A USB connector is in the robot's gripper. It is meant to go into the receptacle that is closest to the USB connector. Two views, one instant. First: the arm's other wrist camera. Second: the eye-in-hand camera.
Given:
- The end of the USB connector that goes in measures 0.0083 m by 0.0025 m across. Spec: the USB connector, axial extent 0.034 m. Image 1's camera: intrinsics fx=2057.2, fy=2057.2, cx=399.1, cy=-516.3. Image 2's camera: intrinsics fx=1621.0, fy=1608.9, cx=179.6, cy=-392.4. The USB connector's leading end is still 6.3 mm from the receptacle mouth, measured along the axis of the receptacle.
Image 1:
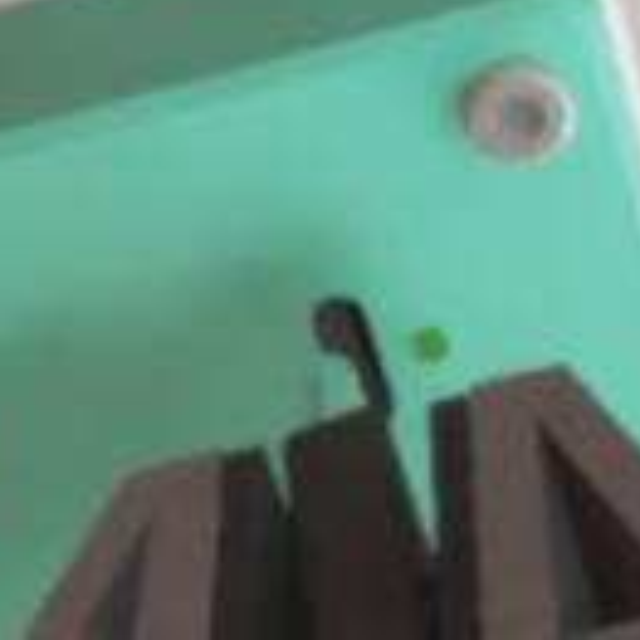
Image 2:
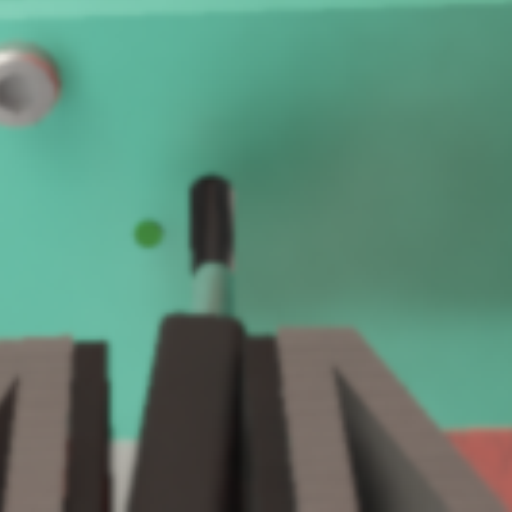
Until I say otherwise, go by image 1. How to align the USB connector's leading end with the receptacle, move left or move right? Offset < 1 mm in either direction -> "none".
none
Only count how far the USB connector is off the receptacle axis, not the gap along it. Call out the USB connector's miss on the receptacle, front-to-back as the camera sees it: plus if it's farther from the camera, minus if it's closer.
-1.7 mm
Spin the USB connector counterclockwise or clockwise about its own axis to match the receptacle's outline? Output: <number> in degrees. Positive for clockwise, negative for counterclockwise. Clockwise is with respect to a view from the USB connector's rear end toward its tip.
0
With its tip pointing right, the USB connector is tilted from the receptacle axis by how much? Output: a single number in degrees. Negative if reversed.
-8
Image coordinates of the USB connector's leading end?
(344, 419)
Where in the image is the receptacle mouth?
(354, 363)
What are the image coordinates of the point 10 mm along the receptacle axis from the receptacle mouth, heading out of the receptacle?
(354, 499)
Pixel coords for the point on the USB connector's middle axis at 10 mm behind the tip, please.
(373, 560)
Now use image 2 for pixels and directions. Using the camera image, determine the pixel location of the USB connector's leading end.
(216, 314)
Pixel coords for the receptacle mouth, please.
(211, 229)
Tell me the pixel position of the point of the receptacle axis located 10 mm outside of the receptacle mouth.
(218, 332)
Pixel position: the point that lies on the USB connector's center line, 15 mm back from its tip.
(190, 498)
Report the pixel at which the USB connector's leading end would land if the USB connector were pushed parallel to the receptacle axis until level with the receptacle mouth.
(212, 251)
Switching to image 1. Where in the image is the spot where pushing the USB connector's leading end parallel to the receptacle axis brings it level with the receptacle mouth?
(345, 337)
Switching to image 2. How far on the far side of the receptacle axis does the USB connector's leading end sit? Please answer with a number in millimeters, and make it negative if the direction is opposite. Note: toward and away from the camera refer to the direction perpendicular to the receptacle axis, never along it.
+1.7
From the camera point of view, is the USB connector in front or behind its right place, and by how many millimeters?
Behind, 1.7 mm
